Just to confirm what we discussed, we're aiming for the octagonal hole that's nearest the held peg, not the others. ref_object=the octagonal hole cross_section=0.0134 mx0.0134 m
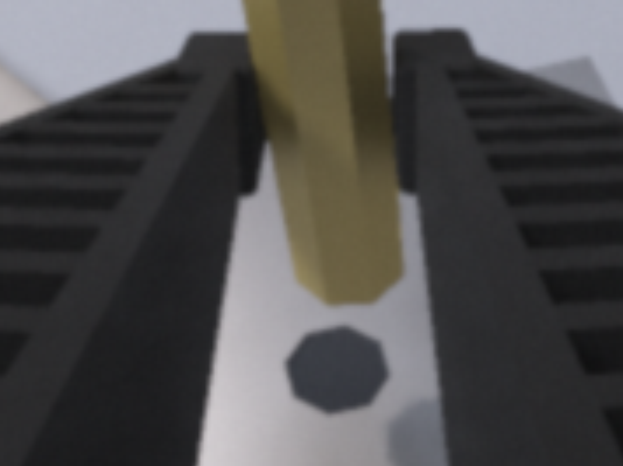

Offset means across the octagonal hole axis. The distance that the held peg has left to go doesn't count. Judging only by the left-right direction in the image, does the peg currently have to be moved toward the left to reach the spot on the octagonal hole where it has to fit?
Yes

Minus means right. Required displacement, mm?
2.5 mm

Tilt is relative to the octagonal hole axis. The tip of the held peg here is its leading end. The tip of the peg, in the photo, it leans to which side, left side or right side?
right
